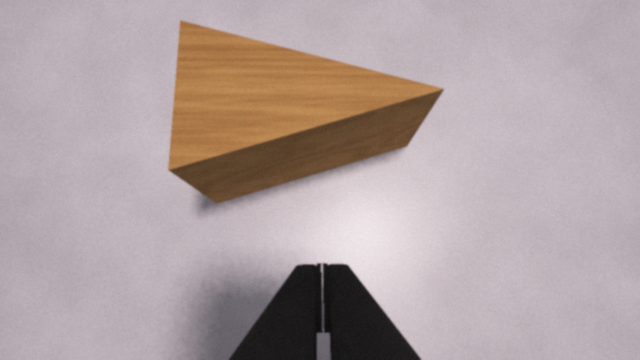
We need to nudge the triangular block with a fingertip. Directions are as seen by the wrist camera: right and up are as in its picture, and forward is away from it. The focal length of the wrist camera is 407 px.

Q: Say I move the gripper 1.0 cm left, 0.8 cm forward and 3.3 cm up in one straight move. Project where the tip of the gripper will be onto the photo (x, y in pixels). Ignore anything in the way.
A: (280, 127)

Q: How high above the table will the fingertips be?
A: 3.5 cm

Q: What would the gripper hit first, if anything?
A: The triangular block

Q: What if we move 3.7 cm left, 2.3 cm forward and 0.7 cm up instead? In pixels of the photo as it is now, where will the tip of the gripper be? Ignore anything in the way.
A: (190, 225)

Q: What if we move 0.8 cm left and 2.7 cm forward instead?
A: (295, 249)

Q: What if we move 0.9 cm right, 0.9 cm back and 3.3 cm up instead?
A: (367, 118)

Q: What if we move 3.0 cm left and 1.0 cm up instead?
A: (189, 224)
